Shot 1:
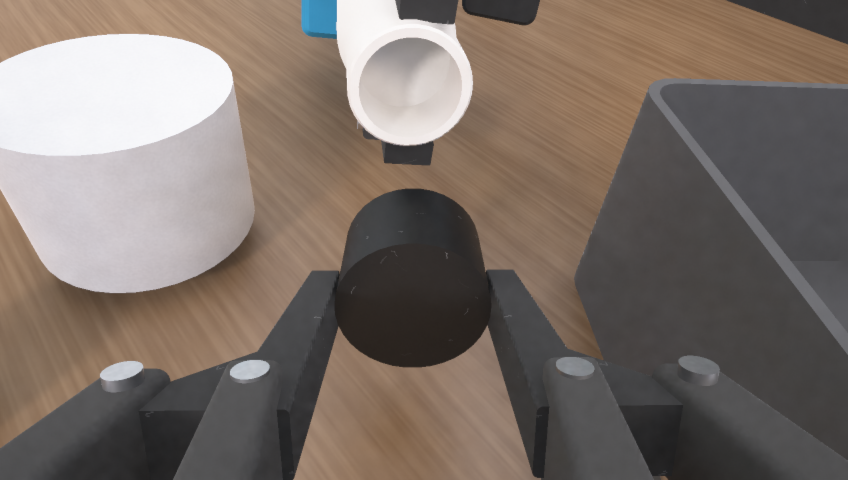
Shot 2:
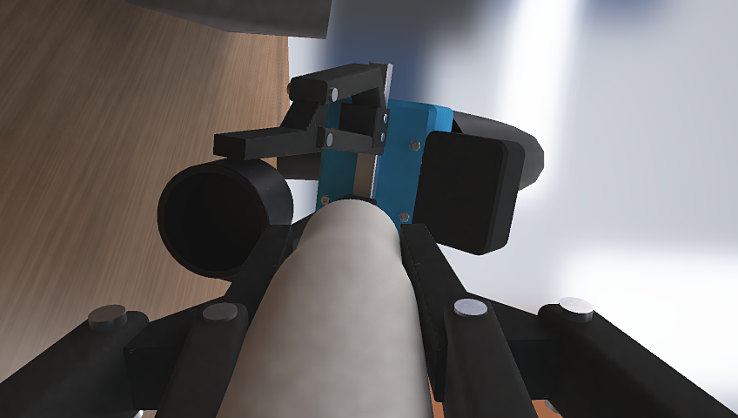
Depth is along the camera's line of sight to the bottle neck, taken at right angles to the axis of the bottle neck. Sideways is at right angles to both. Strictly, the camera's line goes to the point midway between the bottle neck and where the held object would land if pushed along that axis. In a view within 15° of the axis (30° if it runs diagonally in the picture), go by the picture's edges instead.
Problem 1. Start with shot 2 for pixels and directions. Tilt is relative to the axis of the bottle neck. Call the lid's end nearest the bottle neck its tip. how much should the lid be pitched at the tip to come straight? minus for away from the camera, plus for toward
-3°
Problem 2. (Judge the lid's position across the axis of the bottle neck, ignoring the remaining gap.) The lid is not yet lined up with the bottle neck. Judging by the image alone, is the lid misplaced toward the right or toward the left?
Toward the left
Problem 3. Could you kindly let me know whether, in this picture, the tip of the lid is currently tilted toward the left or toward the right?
The tip is tilted toward the left.
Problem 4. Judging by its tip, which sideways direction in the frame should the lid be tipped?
Right
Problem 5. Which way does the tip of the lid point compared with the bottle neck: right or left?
Left
